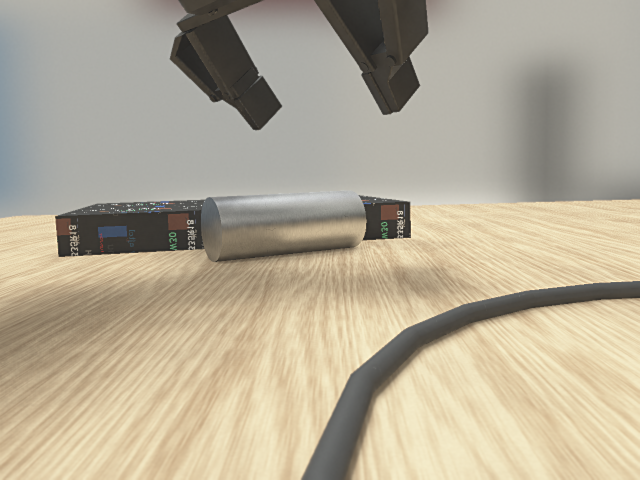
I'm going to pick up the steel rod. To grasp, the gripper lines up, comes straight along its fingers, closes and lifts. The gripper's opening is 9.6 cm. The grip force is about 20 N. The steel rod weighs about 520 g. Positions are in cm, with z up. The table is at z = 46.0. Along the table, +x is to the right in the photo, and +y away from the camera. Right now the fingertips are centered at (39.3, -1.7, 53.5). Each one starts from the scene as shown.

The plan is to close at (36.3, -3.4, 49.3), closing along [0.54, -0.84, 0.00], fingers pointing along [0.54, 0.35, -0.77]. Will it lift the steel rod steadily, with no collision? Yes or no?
No

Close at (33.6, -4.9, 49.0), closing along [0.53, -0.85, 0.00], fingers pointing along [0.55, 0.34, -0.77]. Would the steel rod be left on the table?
Yes.

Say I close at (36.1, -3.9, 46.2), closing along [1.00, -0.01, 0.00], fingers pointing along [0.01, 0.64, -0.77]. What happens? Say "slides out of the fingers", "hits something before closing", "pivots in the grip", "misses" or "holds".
hits something before closing
